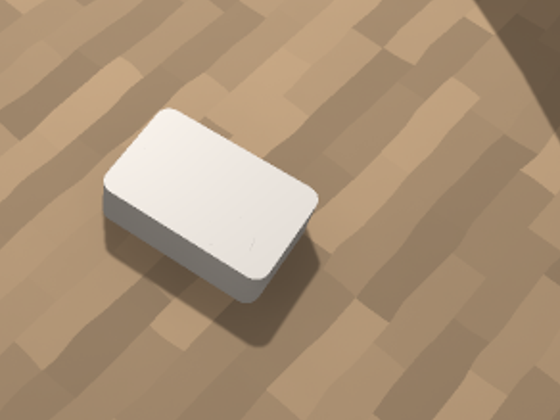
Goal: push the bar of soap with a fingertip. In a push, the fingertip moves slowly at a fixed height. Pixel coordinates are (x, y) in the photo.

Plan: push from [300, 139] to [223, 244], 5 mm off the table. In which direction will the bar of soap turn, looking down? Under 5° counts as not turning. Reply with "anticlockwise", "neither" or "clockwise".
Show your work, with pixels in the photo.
In the photo, it goes mostly down.
The center of mass is at [206, 203]. Projected to the push's height, it's at [205, 211].
The push's line passes right of the center of mass.
Pushing down, right of the center of mass, turns it clockwise.
Answer: clockwise
